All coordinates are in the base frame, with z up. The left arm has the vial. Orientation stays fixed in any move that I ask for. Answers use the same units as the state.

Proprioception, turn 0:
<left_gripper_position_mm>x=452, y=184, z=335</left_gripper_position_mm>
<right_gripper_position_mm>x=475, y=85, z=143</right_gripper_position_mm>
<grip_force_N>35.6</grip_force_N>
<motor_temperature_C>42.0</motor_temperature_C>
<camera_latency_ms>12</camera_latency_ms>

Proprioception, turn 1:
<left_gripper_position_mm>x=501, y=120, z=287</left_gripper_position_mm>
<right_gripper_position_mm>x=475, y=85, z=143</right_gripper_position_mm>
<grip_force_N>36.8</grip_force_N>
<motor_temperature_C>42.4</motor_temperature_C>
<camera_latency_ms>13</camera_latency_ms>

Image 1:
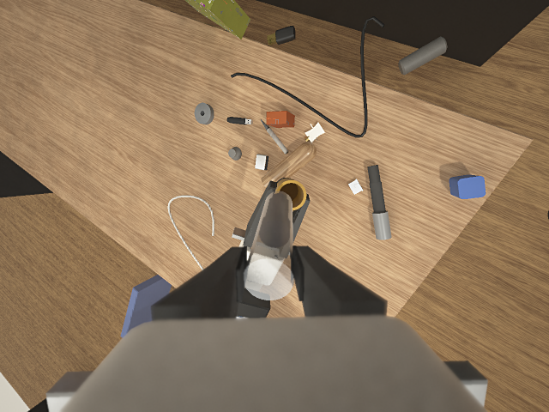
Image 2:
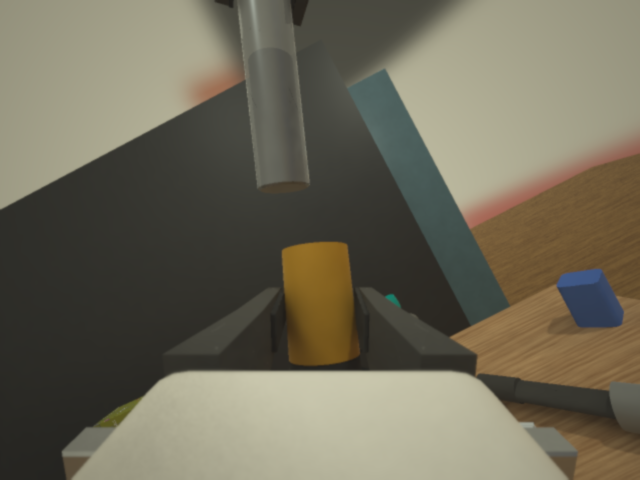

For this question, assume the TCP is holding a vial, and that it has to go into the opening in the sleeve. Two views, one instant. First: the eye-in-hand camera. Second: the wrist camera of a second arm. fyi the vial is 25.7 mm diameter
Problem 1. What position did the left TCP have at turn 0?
x=452, y=184, z=335
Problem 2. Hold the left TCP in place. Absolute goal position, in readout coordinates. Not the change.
x=501, y=120, z=287
